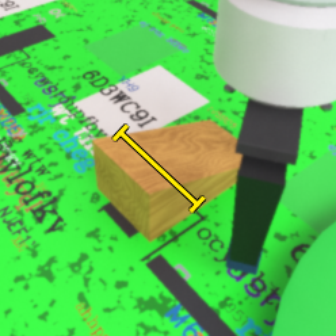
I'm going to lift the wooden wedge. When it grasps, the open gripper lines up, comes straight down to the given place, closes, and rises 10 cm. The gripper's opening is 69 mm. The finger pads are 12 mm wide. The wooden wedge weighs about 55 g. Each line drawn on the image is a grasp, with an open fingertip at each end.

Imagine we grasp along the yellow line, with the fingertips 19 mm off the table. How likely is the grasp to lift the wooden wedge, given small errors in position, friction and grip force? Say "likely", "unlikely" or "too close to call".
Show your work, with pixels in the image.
Open fingertips: (120, 132) and (197, 204)
Way in: clear.
The fingers overlap it by 12 mm from their tips.
Width at the pads: 47 mm
Once gripped, the pads press on it head-on.
Weight: about 55 g
Center of mass: (167, 170), 7 mm horizontally from the middle of where it's gripped
The pads can hold that.
Answer: likely
